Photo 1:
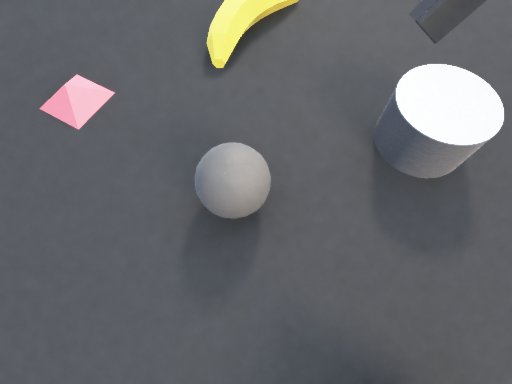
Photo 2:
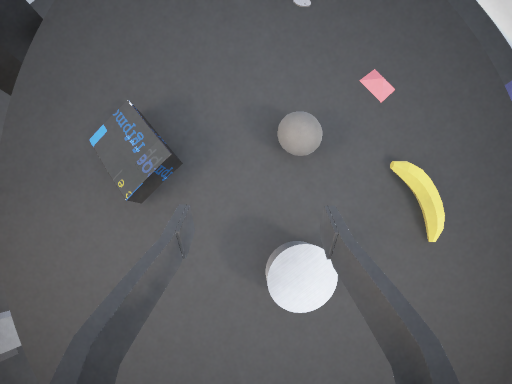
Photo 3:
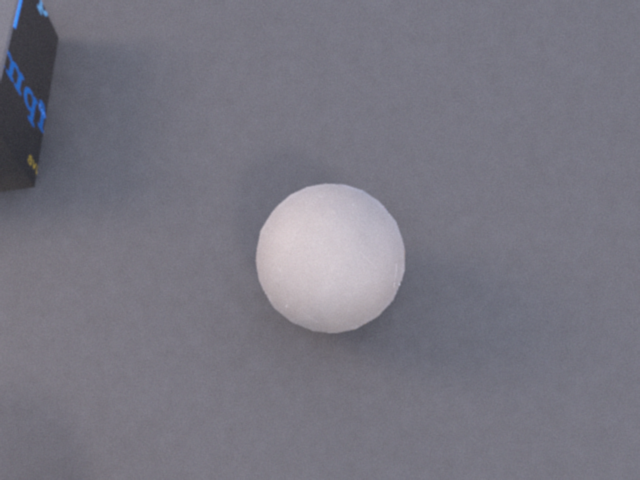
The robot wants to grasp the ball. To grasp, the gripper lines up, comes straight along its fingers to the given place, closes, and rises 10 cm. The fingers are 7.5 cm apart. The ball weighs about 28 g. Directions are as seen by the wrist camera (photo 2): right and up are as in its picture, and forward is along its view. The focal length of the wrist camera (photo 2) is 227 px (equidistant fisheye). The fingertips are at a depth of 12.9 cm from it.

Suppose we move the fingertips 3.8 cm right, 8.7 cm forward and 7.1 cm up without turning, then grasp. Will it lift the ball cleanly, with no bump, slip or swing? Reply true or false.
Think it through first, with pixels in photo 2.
Open fingertips: [257, 134] and [332, 137]
Their height above the table: 2.4 cm
Way in: clear.
The fingers overlap it by 2.0 cm from their tips.
Width at the pads: 4.3 cm
Once gripped, the pads press on it about 15° from head-on.
Weight: about 28 g
Center of mass: [299, 133]
The pads can hold that.
Answer: true

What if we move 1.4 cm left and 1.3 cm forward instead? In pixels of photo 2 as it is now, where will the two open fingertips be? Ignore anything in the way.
[178, 215] and [294, 217]

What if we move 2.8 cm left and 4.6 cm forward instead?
[175, 211] and [269, 212]

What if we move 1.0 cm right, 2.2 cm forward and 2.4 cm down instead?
[216, 248] and [324, 248]

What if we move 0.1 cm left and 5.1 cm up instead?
[192, 132] and [318, 133]
